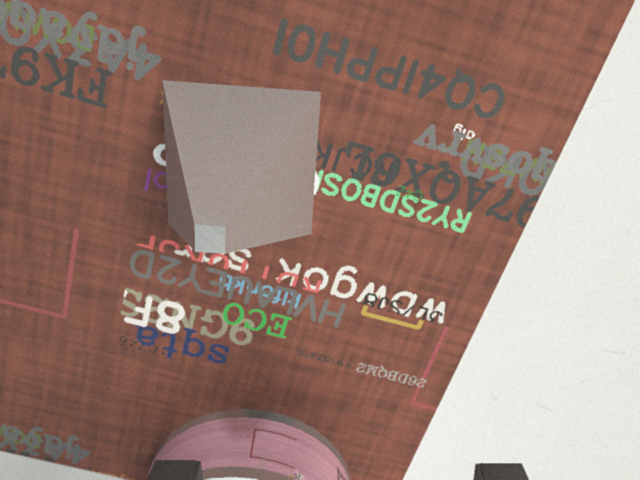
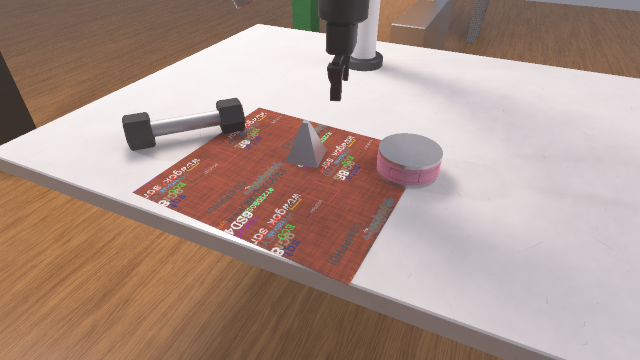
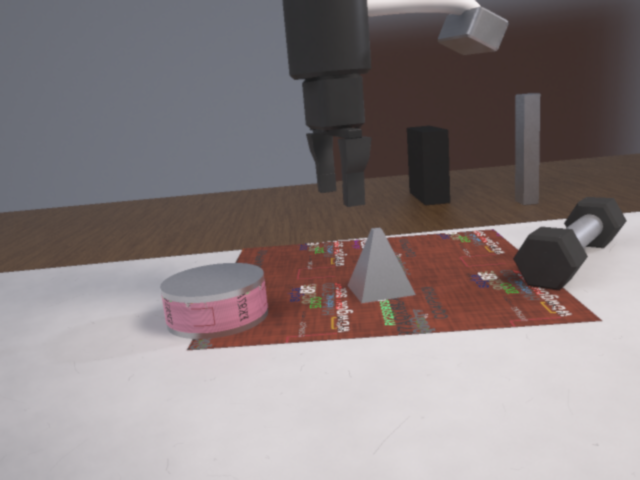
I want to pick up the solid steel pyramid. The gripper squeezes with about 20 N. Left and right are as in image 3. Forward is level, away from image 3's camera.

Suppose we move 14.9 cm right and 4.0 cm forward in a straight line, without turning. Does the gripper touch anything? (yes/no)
no
